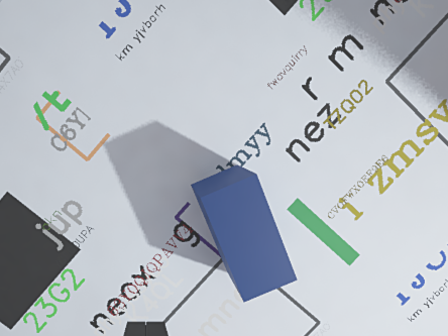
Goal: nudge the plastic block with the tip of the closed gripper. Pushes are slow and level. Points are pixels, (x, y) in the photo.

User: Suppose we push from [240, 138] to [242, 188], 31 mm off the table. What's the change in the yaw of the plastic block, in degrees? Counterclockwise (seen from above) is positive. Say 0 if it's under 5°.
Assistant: 0
